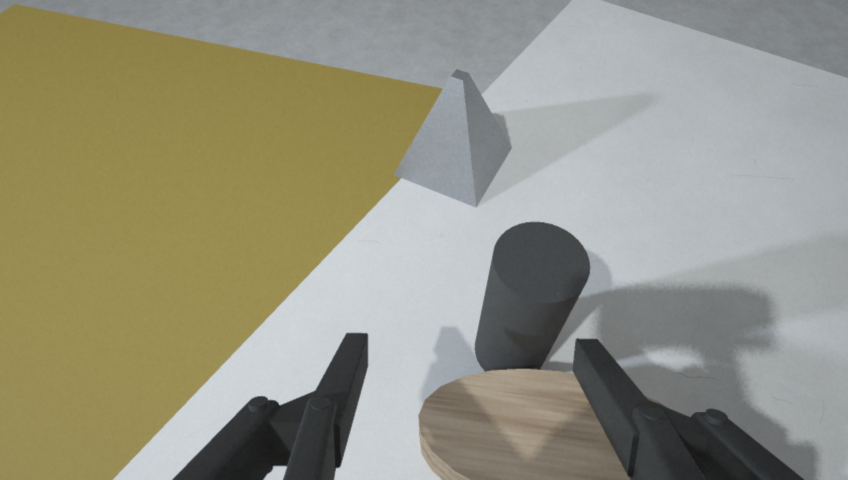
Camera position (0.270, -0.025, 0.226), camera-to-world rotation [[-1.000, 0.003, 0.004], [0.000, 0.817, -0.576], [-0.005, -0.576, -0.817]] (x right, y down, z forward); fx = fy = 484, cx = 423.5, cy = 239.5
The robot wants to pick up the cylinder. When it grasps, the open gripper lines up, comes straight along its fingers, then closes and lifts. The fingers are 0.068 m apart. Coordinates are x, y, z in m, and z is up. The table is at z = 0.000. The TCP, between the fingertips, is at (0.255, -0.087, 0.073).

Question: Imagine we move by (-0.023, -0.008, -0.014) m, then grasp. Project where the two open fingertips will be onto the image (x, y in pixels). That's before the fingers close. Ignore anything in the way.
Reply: (436, 343) and (622, 347)

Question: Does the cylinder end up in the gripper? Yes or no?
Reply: No
